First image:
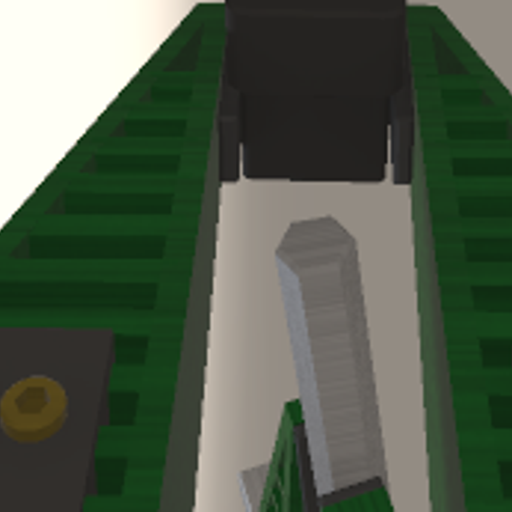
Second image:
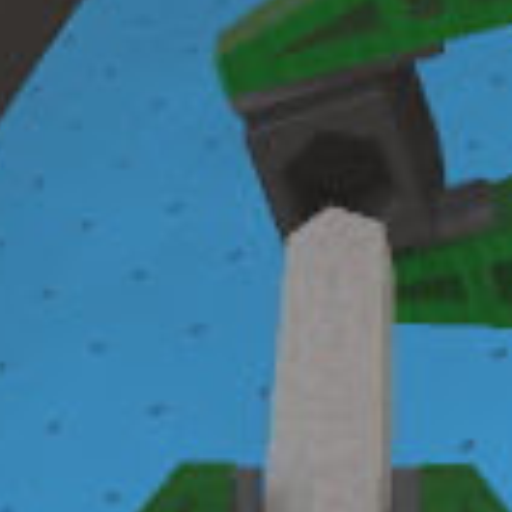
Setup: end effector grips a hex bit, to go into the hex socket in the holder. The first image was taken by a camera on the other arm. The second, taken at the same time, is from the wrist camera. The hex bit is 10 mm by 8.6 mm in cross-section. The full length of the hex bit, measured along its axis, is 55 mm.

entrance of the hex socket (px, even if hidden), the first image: (316, 140)
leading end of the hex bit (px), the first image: (314, 242)
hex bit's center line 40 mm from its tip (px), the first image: (347, 452)
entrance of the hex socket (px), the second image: (340, 187)
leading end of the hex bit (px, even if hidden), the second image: (340, 250)
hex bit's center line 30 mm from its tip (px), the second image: (331, 448)
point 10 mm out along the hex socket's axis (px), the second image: (340, 227)
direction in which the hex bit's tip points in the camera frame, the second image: [0.02, -0.48, 0.88]
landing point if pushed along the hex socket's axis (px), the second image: (340, 186)
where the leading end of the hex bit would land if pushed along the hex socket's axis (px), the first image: (315, 140)

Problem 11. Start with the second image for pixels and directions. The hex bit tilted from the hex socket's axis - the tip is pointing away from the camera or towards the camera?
towards

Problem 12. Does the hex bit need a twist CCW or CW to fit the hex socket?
It needs an 8° twist CCW.

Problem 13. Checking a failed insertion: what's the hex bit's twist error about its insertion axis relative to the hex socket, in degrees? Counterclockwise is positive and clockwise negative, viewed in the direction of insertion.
-8°

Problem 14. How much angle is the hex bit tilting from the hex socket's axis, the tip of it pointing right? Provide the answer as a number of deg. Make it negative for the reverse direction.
1
